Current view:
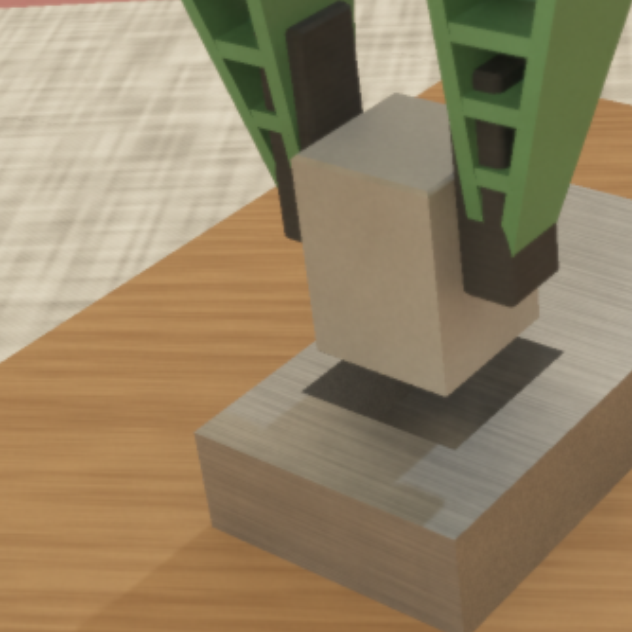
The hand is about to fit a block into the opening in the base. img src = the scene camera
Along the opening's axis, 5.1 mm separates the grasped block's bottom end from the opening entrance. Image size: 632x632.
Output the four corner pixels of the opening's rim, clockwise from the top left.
(300, 392), (415, 303), (565, 351), (455, 450)
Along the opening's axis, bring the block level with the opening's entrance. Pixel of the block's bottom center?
(432, 370)
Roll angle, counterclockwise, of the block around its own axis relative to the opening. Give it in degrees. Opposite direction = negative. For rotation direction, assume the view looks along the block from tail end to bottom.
0
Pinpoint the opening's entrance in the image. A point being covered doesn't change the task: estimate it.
(433, 371)
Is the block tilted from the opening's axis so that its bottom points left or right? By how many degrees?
0°
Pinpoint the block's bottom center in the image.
(429, 337)
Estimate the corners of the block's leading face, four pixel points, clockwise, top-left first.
(323, 352), (414, 283), (533, 321), (445, 396)
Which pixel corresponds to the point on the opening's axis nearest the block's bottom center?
(430, 338)
